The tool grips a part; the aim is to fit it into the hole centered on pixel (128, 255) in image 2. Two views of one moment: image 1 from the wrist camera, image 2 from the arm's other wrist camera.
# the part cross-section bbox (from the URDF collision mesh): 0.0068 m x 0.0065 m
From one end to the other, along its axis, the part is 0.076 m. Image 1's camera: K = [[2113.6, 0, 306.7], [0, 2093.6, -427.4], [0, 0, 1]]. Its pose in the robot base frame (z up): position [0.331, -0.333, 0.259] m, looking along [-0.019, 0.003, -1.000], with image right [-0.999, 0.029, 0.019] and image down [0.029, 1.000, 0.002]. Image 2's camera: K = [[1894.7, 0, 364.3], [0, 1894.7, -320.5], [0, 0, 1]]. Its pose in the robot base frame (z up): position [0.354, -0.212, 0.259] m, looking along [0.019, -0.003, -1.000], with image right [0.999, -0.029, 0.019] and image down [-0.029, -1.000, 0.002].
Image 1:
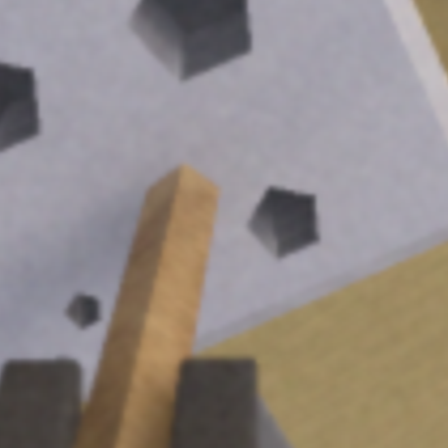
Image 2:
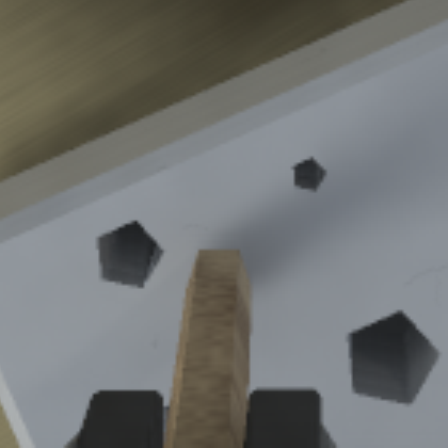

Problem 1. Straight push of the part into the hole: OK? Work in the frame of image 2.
Not yet. Turn the part 24 degrees counterclockwise, as seen from its rear end. Shift the part 9.7 mm left. Then push it straight in.
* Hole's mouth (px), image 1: (285, 222)
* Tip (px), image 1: (184, 199)
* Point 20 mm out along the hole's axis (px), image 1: (287, 295)
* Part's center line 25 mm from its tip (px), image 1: (162, 296)
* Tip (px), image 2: (219, 277)
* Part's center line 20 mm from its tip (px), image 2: (213, 341)
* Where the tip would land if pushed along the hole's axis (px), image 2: (219, 276)
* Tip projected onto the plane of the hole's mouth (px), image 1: (184, 198)
